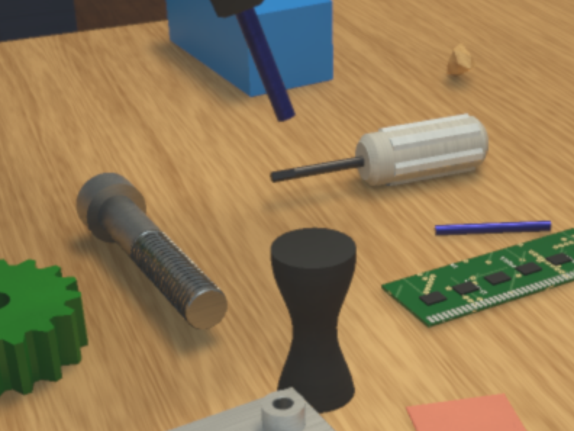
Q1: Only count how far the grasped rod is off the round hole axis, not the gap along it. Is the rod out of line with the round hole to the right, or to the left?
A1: right
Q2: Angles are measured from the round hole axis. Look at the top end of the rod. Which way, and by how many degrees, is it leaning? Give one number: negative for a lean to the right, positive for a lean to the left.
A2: +19°
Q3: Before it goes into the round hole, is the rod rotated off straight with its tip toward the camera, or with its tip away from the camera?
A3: It's rotated with its tip toward the camera.
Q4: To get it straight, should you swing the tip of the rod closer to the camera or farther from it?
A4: farther
